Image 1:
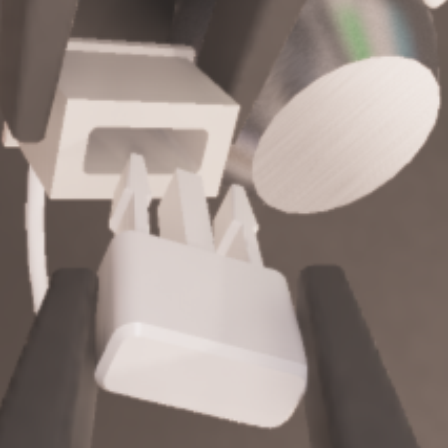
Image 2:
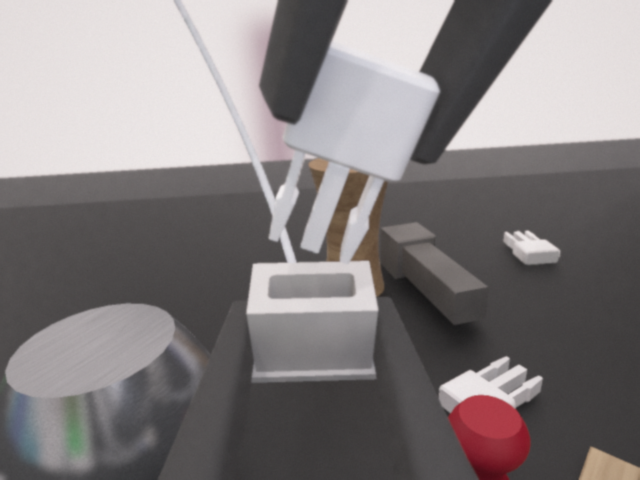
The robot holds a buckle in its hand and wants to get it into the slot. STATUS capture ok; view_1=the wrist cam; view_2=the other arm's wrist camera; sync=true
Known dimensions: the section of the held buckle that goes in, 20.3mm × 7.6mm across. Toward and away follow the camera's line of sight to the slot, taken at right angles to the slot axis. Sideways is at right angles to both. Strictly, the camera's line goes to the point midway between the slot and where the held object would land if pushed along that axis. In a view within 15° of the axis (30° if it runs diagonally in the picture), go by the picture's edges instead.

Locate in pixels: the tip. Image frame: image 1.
(179, 190)

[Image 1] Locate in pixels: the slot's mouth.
(147, 151)

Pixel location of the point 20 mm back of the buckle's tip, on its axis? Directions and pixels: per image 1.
(190, 272)

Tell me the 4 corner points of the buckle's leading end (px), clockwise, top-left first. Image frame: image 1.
(131, 152), (244, 187), (224, 226), (113, 193)

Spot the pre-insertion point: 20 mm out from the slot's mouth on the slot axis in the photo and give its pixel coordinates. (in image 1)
(198, 213)

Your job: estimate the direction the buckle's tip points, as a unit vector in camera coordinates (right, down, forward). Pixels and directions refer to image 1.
[-0.09, -0.50, 0.86]

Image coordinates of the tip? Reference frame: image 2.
(310, 243)

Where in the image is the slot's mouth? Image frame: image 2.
(311, 285)

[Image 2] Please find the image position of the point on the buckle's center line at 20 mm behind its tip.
(339, 162)

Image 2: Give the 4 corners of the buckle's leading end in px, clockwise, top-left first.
(275, 222), (349, 247), (348, 264), (268, 238)

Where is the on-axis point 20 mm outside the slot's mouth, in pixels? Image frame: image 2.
(310, 218)

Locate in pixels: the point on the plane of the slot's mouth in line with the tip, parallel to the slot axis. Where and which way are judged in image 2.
(311, 285)

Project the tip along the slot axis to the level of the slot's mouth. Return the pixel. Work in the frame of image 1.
(147, 151)

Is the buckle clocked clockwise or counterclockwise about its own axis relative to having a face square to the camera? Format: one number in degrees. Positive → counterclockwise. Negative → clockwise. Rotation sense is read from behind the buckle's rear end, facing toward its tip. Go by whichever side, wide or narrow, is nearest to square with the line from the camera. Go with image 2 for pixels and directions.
3

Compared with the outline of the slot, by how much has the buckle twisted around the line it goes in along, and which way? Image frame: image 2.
Clockwise, 9°.

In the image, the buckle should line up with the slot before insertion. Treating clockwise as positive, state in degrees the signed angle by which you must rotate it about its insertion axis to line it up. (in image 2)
-9°

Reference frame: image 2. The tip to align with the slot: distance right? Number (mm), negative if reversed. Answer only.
0.0

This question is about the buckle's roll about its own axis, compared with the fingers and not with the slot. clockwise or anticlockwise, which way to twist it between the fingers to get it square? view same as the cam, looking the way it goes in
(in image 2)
anticlockwise

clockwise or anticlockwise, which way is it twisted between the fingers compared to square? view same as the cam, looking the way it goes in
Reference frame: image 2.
clockwise

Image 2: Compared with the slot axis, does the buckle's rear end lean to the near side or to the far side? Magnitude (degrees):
6° to the far side

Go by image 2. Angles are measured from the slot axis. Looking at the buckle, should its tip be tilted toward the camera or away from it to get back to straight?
away

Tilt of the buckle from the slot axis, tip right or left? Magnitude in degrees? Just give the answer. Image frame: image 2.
18° left
